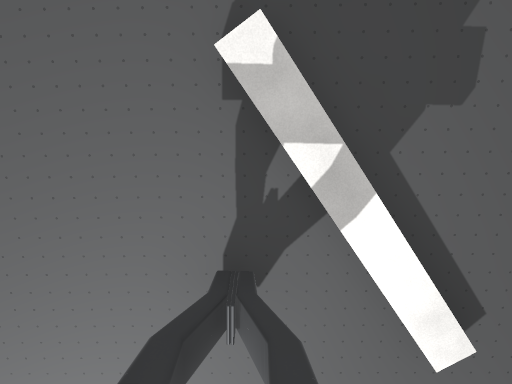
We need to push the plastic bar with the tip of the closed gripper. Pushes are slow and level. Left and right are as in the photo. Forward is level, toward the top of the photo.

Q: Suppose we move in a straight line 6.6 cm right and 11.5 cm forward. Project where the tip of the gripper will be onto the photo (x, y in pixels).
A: [385, 51]

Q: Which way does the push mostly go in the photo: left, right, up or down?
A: up

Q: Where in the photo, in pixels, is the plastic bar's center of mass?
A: [357, 212]

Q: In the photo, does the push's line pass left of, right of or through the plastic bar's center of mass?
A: Left of it

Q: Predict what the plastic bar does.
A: It slides, and turns clockwise by about 35° (seen from above).
